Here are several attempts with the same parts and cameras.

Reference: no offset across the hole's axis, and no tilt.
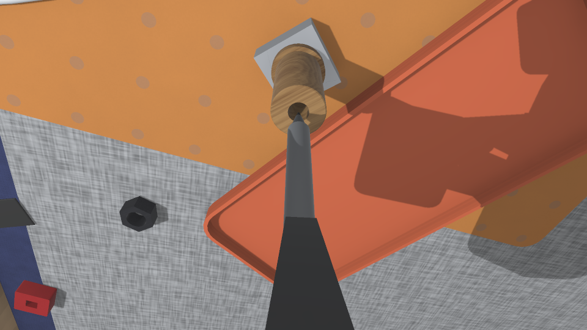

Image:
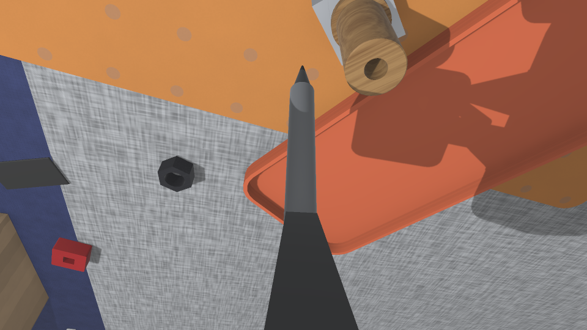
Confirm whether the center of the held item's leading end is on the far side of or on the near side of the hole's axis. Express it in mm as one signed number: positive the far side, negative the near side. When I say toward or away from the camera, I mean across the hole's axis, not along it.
-6.7
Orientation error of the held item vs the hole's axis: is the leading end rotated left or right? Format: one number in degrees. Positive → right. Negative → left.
2
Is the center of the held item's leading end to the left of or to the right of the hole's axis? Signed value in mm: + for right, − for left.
-23.6
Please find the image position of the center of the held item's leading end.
x=302, y=66
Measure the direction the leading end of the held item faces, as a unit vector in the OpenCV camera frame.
[0.02, -0.76, 0.65]
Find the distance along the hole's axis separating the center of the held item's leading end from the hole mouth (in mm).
0.2
